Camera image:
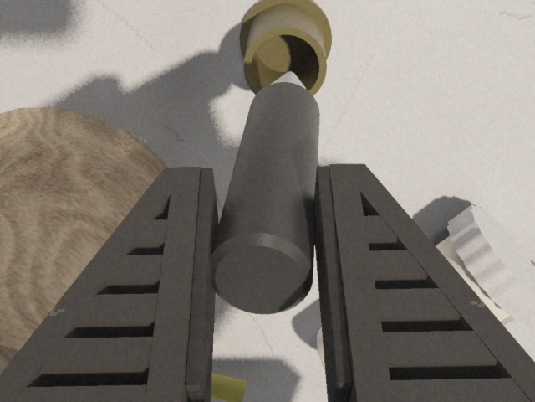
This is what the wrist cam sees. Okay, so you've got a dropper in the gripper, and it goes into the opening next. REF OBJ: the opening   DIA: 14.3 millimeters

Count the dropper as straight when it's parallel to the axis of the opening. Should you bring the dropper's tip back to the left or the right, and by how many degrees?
The left, 3°
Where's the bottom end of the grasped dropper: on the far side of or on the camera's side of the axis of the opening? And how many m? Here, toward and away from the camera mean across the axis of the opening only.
camera's side, 0.002 m
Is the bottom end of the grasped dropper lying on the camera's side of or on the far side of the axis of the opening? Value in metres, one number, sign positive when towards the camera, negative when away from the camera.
0.002
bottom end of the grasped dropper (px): (290, 77)
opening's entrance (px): (285, 68)
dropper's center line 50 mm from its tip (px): (266, 230)
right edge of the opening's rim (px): (319, 68)
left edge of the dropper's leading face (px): (284, 76)
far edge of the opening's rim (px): (284, 100)
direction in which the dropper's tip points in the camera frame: [0.09, -0.55, 0.83]
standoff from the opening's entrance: 0.010 m
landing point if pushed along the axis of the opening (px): (290, 58)
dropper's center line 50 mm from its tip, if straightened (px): (289, 231)
